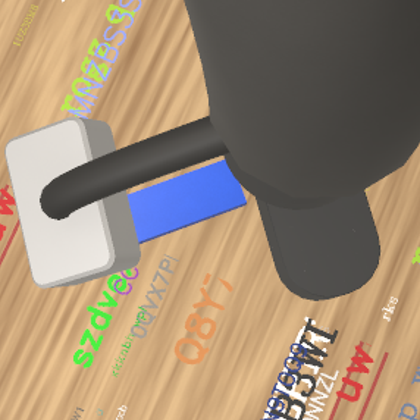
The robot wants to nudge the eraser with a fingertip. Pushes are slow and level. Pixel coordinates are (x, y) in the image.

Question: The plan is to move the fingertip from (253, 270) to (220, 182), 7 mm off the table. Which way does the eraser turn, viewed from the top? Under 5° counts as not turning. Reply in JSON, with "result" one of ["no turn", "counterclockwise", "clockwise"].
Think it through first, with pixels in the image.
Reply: In the image, it goes mostly up.
The center of mass is at (181, 202).
The push's line passes right of the center of mass.
Pushing up, right of the center of mass, turns it counterclockwise.
Answer: {"result": "counterclockwise"}
